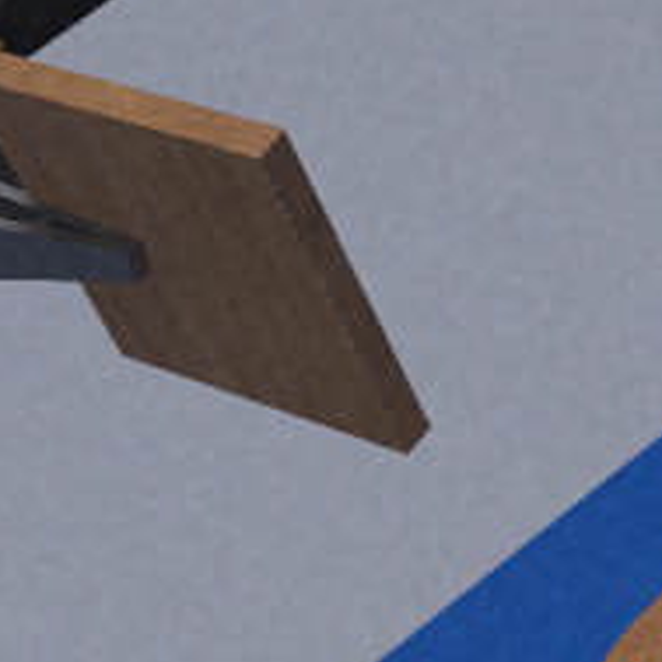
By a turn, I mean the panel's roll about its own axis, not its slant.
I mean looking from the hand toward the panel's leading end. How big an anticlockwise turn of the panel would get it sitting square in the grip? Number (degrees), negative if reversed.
12
